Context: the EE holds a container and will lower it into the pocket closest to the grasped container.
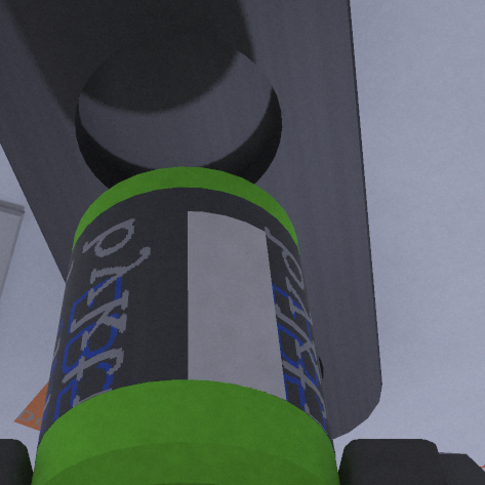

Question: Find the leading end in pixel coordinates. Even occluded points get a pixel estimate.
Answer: (185, 247)
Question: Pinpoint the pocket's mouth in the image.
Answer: (178, 131)
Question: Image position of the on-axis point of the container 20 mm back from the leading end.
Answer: (185, 380)
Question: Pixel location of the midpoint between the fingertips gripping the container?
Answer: (185, 472)
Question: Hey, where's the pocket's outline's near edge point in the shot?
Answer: (178, 34)
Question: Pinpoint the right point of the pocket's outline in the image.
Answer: (281, 132)
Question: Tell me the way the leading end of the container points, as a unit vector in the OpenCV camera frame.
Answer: [0.00, -0.66, 0.76]
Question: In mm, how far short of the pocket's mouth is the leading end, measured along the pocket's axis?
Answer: 19.0 mm
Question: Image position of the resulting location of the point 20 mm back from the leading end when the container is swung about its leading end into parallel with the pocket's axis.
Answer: (185, 380)
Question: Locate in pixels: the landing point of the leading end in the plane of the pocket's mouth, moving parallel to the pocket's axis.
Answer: (185, 157)
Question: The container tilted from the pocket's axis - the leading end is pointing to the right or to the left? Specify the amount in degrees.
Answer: 0 deg
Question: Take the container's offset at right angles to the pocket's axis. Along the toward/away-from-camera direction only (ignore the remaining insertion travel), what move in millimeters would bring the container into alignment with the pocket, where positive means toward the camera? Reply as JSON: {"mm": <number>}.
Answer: {"mm": 4.2}
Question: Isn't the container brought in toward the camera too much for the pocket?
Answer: No
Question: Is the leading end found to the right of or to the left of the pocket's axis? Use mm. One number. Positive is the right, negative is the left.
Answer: 1.0
